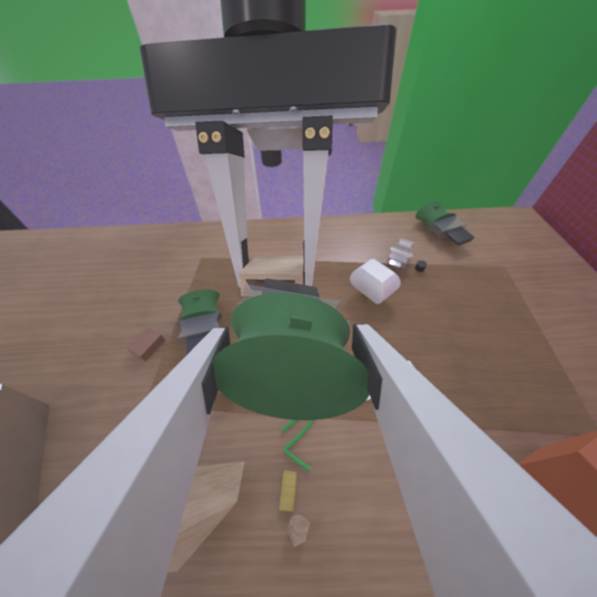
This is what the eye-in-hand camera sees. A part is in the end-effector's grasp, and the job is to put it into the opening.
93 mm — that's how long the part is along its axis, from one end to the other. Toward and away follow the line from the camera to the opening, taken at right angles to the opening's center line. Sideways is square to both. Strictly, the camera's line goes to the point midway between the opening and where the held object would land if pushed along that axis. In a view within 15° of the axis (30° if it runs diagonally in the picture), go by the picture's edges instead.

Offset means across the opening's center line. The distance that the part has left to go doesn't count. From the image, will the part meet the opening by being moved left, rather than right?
Yes
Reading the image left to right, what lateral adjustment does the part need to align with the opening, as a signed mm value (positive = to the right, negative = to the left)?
-13.1 mm
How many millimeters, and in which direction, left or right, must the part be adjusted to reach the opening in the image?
13.1 mm, left
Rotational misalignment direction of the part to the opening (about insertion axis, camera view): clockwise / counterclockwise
clockwise
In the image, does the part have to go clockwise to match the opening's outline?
No.
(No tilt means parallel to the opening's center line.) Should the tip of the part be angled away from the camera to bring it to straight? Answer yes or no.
no
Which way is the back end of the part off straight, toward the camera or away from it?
Toward the camera, by 3°.
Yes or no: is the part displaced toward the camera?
Yes
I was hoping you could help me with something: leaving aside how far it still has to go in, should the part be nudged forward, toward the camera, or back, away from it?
back
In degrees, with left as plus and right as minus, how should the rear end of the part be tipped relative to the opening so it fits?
+7°
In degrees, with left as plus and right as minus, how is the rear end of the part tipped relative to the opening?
-7°
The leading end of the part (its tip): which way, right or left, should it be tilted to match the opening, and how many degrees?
Right, 7°
